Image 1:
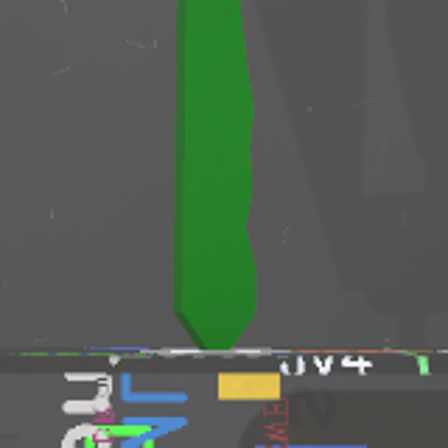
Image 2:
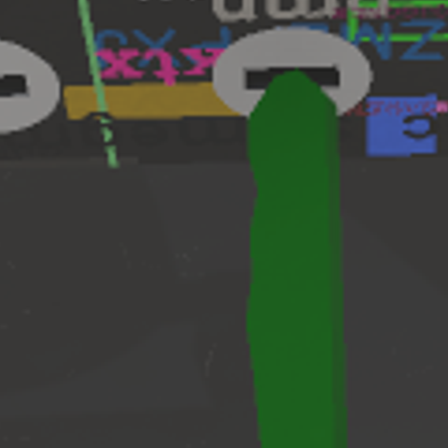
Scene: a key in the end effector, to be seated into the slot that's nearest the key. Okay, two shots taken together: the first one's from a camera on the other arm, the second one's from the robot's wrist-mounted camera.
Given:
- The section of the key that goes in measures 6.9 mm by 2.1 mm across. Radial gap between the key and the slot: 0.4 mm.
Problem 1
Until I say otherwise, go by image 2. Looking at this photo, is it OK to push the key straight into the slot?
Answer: Not yet. Twist the key 25° clockwise, as seen from its back end. Then push it straight in.
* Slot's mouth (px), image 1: [215, 351]
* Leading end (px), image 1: [214, 349]
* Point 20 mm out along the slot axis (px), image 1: [216, 113]
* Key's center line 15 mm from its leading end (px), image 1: [215, 169]
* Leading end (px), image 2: [292, 79]
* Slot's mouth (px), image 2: [291, 77]
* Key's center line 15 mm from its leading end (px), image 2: [293, 248]
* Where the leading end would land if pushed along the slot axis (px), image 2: [292, 78]
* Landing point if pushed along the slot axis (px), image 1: [214, 351]
